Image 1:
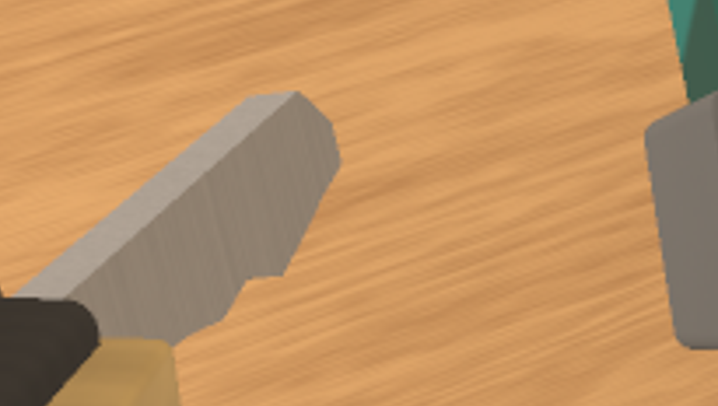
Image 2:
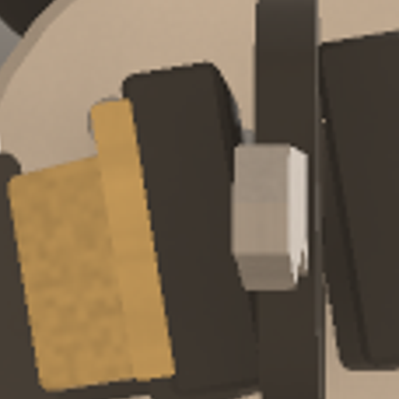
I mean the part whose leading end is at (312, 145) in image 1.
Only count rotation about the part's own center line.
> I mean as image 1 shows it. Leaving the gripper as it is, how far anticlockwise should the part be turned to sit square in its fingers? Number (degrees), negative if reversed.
-9
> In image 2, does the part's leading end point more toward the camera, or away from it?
Toward
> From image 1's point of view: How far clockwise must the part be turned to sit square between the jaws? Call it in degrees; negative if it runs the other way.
9
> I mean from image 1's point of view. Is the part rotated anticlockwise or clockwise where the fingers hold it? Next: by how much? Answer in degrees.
9 degrees anticlockwise
